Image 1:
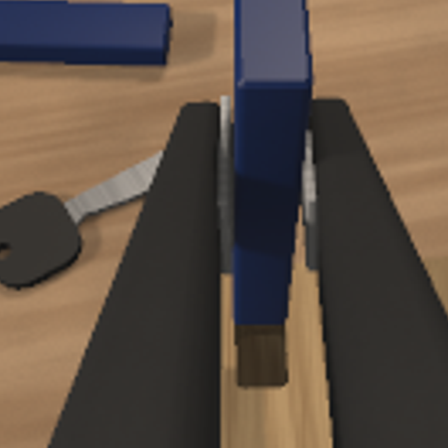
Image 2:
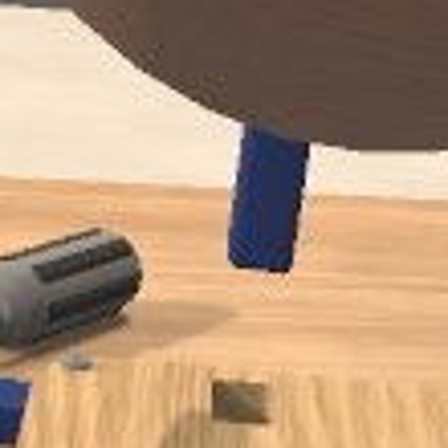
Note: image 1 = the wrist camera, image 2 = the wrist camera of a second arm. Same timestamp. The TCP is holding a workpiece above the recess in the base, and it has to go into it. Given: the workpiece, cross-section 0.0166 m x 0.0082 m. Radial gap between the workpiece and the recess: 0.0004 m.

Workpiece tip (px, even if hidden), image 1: (259, 278)
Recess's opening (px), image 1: (261, 339)
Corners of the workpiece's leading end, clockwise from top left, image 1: (236, 236), (279, 235), (283, 322), (237, 323)
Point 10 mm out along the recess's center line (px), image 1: (260, 314)
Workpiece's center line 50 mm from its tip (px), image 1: (271, 57)
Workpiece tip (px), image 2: (258, 257)
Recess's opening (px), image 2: (244, 402)
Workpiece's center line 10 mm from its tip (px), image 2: (269, 181)
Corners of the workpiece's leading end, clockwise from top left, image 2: (231, 241), (282, 249), (286, 274), (233, 267)
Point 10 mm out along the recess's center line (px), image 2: (251, 331)
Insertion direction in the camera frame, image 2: [-0.10, 0.89, 0.45]
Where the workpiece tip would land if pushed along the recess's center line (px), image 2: (244, 398)
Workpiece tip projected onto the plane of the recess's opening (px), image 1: (260, 329)

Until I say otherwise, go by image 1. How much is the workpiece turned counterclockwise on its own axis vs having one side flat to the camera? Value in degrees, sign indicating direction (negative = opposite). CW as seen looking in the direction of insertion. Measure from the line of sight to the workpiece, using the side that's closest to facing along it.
4

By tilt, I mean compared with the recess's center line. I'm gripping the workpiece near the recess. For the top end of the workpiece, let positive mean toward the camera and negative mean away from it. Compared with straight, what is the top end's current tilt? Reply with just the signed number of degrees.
-3

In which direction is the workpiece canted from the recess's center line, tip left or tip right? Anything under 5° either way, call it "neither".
neither

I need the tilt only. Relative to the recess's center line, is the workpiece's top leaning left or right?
Right

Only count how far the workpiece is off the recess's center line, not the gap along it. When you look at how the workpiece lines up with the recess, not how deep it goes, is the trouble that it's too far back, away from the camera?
Yes

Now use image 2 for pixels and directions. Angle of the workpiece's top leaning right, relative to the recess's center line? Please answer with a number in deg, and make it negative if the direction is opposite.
2
